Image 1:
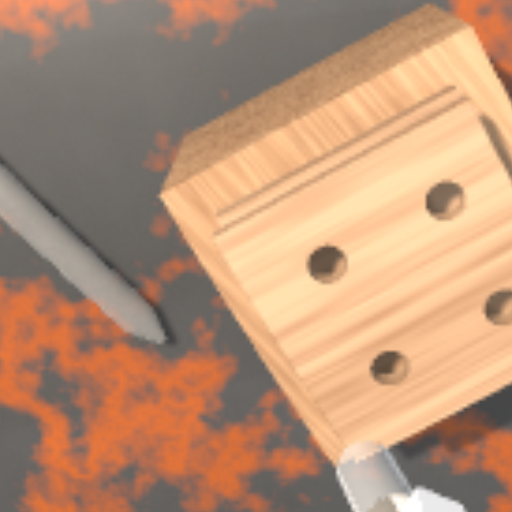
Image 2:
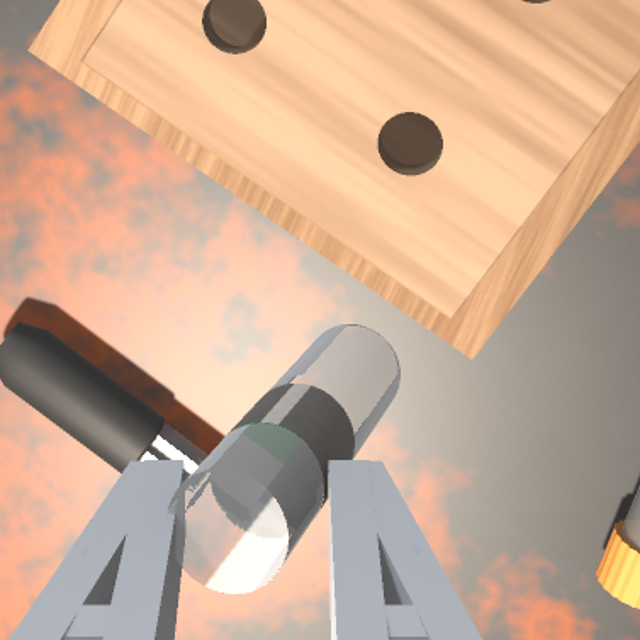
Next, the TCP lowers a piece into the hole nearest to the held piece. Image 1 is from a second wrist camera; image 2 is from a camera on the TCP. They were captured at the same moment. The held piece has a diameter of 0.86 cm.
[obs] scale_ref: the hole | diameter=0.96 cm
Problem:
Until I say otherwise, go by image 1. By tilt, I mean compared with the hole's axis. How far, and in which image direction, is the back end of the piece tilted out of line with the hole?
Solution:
9° to the right
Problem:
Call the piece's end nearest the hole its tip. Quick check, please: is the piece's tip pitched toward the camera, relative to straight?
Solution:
No
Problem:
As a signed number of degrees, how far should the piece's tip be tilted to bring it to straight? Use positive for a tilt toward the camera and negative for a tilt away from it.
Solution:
+4°
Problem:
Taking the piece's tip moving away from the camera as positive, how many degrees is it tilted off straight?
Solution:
4°
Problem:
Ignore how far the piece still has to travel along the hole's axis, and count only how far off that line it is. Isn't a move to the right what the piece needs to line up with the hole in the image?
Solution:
No
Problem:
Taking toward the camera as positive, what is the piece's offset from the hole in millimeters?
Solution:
-0.7 mm
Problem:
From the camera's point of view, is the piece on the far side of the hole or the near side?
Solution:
The far side
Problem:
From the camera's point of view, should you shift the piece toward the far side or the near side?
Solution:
The near side
